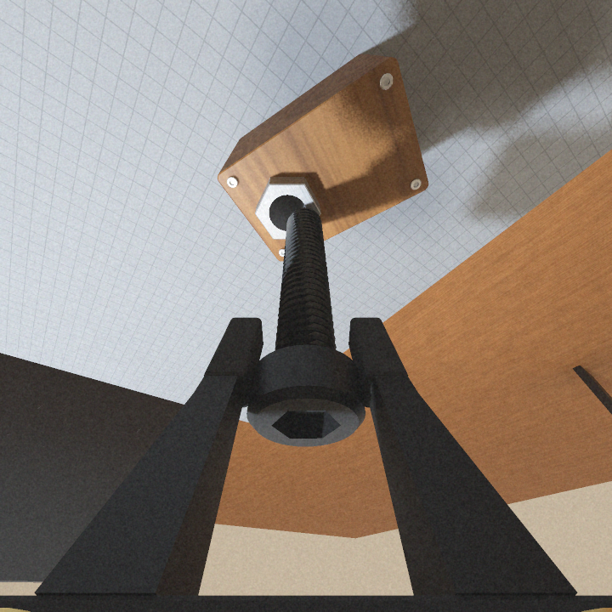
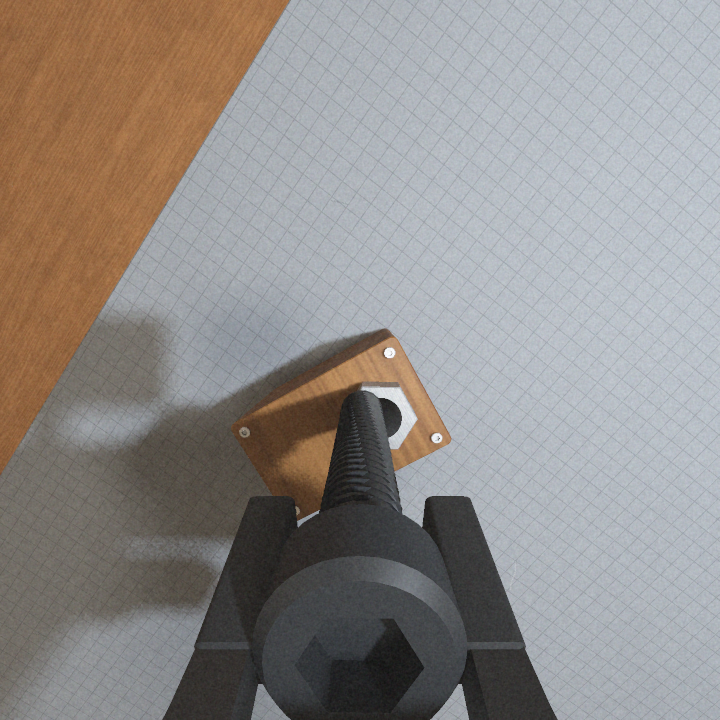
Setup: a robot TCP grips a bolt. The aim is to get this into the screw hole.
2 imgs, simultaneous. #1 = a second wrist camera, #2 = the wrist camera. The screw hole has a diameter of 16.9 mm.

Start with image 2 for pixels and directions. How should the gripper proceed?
Move the bolt 7.1 mm to the right and 4.3 mm further from the camera. Then push it straight in.
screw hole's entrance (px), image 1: (288, 213)
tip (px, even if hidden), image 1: (304, 223)
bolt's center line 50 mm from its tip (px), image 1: (305, 295)
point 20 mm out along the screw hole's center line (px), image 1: (286, 236)
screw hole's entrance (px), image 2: (380, 418)
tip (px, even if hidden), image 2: (361, 409)
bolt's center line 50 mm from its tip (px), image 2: (361, 475)
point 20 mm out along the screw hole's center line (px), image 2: (382, 438)
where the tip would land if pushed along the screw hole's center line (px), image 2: (361, 408)
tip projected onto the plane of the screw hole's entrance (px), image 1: (304, 222)
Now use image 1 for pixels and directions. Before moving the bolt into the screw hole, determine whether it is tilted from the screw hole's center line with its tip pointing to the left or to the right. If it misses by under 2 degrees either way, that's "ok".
ok
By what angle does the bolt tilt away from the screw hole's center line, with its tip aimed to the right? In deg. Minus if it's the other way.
1.0
